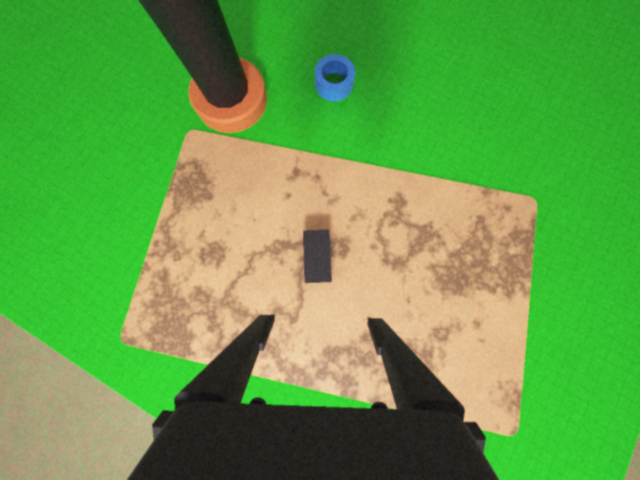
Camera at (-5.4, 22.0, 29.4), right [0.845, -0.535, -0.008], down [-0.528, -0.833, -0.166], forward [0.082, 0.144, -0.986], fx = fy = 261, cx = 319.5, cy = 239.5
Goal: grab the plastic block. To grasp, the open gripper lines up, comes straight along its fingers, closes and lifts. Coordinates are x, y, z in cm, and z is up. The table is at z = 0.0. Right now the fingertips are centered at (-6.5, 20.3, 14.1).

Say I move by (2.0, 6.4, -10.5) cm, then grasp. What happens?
The fingers miss it, and close on air.

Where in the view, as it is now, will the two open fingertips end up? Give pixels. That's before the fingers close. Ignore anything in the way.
(278, 237) and (329, 238)

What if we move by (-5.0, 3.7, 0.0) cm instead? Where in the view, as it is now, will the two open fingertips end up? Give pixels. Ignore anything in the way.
(166, 308) and (257, 311)

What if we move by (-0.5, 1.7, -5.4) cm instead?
(270, 293) and (337, 295)

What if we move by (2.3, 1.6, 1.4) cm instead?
(292, 270) and (391, 273)

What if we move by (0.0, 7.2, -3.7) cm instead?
(234, 227) and (304, 229)
